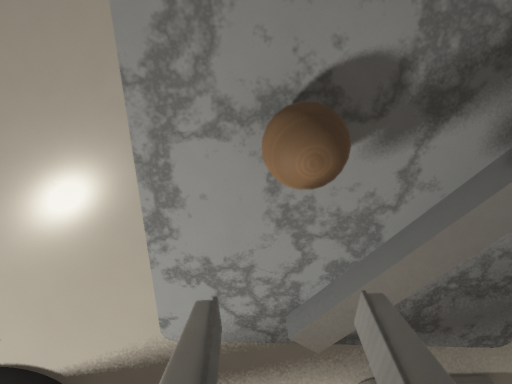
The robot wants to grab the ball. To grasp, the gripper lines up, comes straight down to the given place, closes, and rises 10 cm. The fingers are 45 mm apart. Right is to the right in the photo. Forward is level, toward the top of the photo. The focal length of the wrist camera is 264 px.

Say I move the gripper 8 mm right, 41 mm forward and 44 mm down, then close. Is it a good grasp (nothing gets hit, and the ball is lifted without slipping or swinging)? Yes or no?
Yes
